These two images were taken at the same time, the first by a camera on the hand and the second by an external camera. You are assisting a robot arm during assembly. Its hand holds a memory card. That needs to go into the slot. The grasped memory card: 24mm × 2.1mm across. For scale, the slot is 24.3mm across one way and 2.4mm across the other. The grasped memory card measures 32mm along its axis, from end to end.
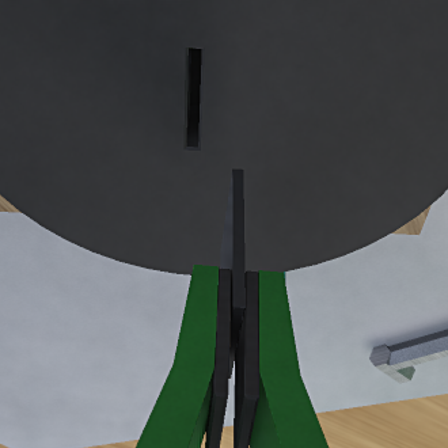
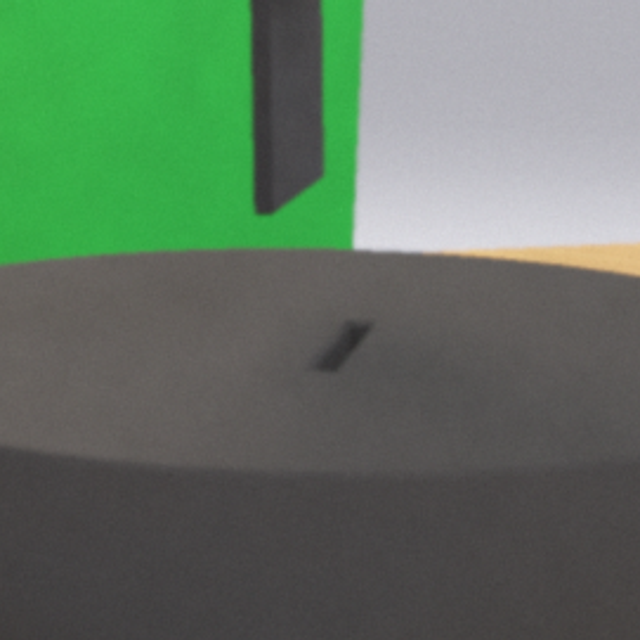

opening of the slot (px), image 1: [193, 102]
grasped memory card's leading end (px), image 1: [231, 211]
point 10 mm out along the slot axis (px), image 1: [190, 139]
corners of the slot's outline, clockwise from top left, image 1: [188, 50], [201, 50], [198, 149], [186, 148]
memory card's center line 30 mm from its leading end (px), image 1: [231, 336]
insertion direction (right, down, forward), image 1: [0.06, -0.84, 0.54]
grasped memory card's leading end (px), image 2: [290, 196]
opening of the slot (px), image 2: [341, 345]
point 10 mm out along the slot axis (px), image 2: [344, 246]
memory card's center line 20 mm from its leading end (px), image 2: [287, 3]
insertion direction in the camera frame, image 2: [0.00, 0.96, 0.28]
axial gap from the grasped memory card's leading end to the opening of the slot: 12 mm
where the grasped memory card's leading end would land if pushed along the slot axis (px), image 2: [288, 309]
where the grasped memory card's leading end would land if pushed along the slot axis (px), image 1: [233, 166]
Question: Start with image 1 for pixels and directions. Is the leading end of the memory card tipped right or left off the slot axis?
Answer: left
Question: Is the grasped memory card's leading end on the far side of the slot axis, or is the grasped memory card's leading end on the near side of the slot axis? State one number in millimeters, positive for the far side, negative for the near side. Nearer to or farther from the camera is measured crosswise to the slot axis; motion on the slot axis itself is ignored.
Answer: +17
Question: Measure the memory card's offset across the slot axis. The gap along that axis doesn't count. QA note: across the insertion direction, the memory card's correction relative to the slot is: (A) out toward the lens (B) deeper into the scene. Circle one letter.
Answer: A
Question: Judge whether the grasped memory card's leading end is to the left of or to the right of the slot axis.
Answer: right
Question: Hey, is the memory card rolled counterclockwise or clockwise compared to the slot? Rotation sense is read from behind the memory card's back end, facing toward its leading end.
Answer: clockwise
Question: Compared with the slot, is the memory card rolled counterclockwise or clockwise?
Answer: clockwise
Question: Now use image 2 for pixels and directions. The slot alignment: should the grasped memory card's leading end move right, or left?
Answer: right
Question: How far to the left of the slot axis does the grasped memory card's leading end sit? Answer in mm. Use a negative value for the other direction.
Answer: +6
